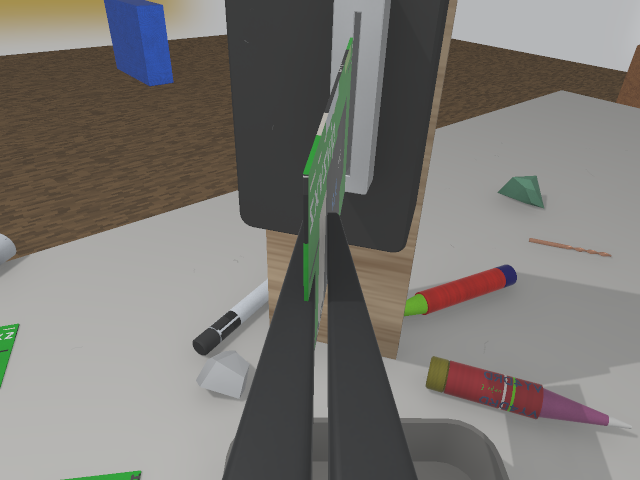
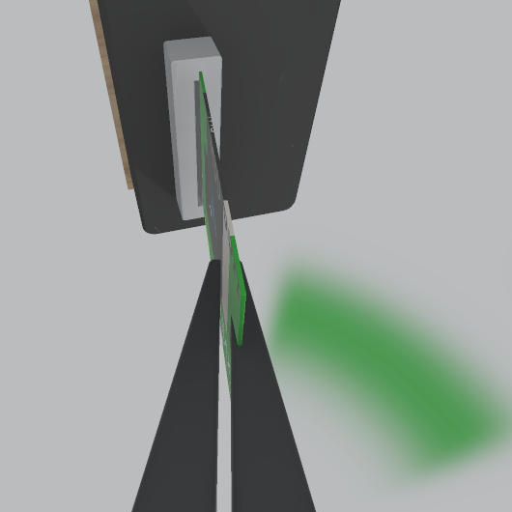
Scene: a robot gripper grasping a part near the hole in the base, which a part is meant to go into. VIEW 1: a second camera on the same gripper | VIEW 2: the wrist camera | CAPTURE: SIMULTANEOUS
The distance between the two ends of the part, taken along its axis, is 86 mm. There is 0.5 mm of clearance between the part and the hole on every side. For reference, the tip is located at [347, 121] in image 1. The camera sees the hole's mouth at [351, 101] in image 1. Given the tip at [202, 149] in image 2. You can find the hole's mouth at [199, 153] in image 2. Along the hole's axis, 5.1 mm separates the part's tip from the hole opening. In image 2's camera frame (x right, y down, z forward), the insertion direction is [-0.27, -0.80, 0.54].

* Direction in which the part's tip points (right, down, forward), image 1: [0.14, -0.60, 0.79]
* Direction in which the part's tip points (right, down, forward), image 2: [-0.12, -0.77, 0.62]
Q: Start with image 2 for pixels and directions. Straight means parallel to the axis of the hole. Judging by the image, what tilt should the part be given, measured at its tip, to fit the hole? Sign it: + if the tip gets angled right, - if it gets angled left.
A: -7°
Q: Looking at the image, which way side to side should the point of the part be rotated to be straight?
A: Left
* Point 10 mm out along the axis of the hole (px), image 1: [344, 109]
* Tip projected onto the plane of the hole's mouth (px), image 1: [350, 117]
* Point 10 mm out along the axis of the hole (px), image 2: [205, 170]
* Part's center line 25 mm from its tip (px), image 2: [209, 194]
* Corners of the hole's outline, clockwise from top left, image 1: [354, 13], [361, 14], [349, 174], [344, 174]
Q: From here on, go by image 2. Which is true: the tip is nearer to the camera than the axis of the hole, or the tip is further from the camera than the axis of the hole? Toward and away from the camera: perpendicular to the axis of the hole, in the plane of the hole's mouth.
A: Nearer
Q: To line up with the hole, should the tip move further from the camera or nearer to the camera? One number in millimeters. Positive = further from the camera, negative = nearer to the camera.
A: 5.3
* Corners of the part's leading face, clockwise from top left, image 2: [198, 75], [201, 75], [205, 205], [203, 205]
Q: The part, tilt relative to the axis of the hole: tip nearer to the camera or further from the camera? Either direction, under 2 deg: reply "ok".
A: Further
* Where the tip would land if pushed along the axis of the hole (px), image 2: [199, 140]
